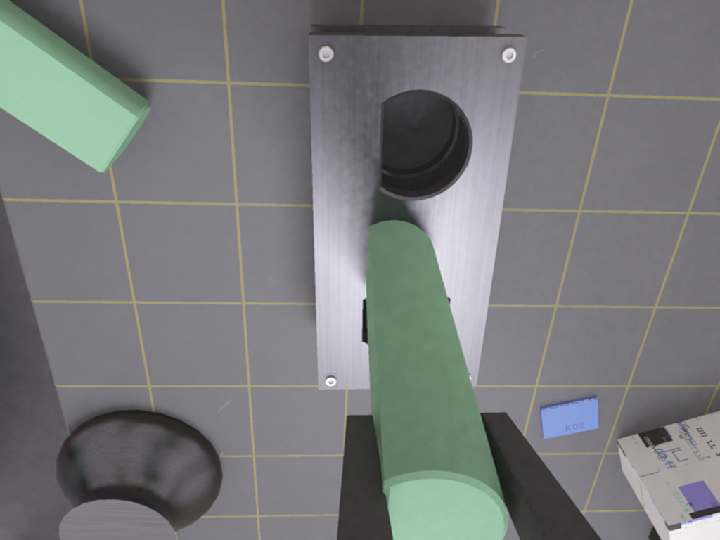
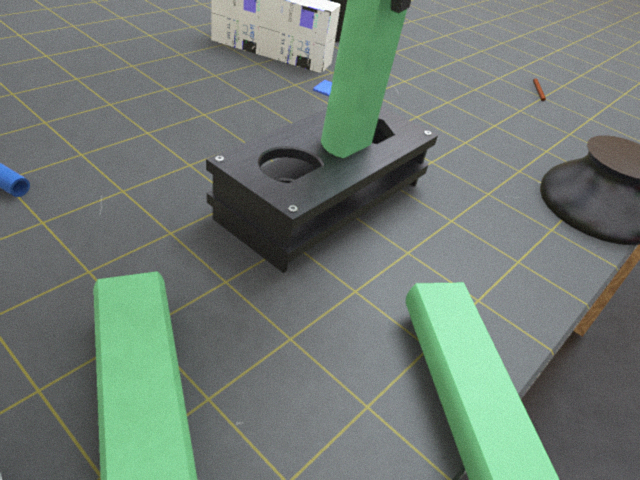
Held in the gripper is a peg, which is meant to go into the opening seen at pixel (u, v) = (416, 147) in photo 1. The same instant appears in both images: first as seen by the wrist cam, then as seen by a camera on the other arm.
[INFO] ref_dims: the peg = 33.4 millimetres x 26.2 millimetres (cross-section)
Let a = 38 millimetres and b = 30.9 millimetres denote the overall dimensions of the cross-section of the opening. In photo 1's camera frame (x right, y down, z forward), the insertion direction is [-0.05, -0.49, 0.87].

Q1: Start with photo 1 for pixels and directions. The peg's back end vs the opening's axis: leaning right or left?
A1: left
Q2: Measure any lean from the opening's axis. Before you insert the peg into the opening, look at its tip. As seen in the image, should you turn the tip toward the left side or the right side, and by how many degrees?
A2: The left side, 2 degrees
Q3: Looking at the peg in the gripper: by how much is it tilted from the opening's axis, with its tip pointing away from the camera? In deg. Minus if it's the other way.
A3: 1
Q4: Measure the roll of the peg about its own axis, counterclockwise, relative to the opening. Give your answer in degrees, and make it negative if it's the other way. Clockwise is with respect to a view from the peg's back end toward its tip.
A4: -1
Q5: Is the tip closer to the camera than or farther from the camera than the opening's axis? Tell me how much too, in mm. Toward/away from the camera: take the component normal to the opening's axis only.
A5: 39.4 mm farther
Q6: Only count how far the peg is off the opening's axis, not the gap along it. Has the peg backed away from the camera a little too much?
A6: Yes
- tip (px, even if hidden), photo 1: x=391, y=258
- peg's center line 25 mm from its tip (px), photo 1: x=396, y=292
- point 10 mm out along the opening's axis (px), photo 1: x=420, y=156
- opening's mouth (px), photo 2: x=291, y=164
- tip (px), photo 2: x=346, y=145
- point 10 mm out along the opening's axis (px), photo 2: x=293, y=149
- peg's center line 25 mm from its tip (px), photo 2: x=354, y=110
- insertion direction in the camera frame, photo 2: [-0.14, 0.74, 0.65]
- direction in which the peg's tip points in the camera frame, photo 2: [-0.16, 0.72, 0.67]
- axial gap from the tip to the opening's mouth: 0.5 mm
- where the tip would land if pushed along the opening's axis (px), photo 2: x=346, y=146
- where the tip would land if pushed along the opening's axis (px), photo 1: x=391, y=258
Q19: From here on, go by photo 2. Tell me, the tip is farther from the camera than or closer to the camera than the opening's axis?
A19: farther
